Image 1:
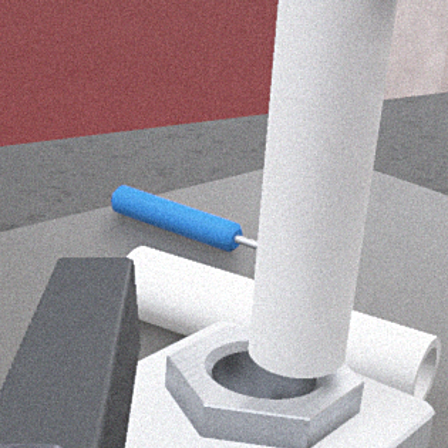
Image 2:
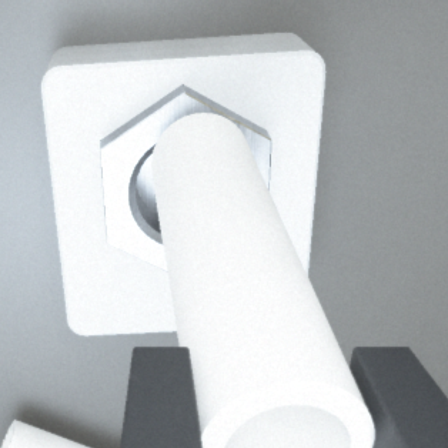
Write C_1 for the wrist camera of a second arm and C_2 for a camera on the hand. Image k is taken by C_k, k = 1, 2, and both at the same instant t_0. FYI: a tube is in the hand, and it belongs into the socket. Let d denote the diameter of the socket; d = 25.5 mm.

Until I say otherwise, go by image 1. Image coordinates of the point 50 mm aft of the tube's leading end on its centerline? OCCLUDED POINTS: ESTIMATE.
(319, 158)
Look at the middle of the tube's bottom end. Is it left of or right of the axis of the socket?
Right
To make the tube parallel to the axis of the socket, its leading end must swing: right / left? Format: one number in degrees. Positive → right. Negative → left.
-1
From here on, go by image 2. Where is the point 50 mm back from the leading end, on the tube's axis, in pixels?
(229, 261)
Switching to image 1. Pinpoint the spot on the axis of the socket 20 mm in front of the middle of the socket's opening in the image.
(273, 292)
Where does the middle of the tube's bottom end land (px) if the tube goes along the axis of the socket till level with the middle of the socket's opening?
(295, 361)
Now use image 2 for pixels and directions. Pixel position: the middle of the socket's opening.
(186, 194)
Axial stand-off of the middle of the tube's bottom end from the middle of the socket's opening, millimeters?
2.8 mm
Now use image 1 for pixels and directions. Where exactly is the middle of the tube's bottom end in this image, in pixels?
(296, 351)
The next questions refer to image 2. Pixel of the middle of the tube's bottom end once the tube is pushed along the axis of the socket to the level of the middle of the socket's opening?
(199, 159)
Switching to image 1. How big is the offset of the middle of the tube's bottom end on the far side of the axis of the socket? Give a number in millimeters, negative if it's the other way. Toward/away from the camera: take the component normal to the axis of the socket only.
5.4
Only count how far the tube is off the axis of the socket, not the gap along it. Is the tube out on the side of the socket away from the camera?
Yes
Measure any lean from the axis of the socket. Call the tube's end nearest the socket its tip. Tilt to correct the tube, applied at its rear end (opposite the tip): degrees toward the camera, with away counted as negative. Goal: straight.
-4°
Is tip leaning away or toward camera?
away
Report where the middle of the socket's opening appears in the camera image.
(265, 368)
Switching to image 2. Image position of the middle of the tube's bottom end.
(200, 163)
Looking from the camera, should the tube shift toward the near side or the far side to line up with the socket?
Far side
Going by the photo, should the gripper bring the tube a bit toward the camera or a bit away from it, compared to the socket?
A bit away from the camera, 7.4 mm.
